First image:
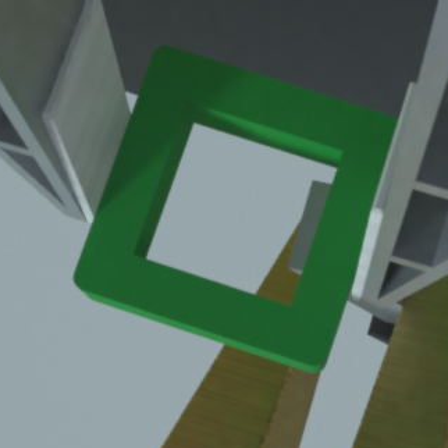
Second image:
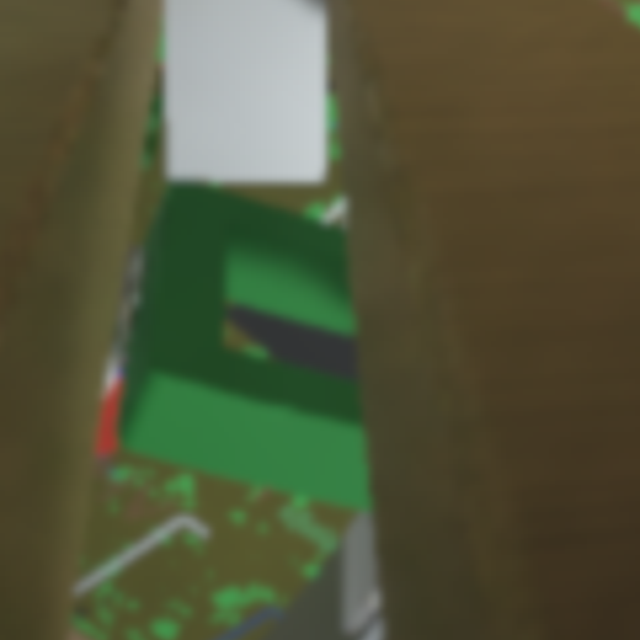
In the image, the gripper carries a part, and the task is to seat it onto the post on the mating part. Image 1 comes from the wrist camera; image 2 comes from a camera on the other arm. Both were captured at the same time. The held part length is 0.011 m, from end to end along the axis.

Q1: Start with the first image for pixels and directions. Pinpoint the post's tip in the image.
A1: (341, 232)
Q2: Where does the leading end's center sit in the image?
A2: (242, 218)
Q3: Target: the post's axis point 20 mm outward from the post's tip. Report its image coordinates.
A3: (296, 201)
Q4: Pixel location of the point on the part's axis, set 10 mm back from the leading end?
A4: (238, 203)
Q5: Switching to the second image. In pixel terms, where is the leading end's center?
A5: (334, 309)
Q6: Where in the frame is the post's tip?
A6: (247, 150)
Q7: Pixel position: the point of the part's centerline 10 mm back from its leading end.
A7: (300, 376)
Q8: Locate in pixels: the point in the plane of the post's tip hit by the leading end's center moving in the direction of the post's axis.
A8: (337, 164)
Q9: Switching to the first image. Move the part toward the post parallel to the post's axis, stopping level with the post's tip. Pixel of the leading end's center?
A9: (285, 244)
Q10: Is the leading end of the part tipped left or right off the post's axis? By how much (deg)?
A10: Left, 21°
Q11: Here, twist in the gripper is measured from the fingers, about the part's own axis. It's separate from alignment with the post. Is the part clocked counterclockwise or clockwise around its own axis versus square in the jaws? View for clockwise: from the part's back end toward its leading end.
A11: Clockwise
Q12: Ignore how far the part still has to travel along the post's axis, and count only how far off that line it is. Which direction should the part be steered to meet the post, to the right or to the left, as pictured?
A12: It should be steered to the right.
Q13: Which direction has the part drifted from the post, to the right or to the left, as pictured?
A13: It has drifted to the left.
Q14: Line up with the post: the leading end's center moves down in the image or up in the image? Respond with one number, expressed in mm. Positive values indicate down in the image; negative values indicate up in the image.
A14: -1.0
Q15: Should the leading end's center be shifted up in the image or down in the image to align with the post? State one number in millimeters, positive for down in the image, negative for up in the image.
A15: -1.0
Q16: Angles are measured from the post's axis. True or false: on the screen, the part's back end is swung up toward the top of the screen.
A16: False
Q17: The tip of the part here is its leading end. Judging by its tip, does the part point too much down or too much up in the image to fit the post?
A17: up
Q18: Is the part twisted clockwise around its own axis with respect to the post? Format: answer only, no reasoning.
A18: Yes
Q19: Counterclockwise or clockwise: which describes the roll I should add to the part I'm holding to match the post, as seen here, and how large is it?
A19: Counterclockwise, 2°.
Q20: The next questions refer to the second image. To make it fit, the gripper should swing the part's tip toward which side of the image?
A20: Left
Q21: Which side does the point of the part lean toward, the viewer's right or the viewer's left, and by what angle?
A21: The viewer's right, 21°
